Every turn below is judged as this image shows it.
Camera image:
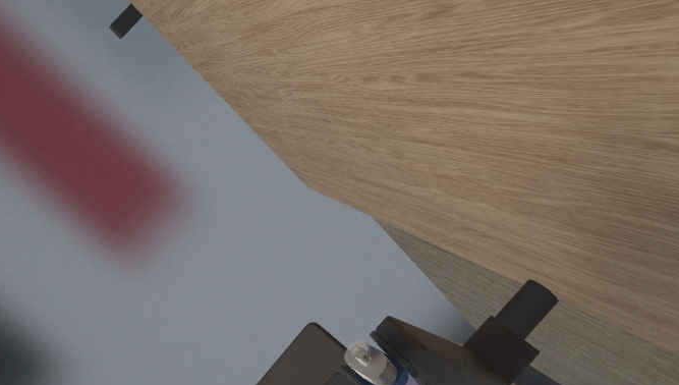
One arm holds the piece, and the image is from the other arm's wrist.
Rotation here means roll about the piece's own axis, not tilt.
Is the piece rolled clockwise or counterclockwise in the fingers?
Counterclockwise
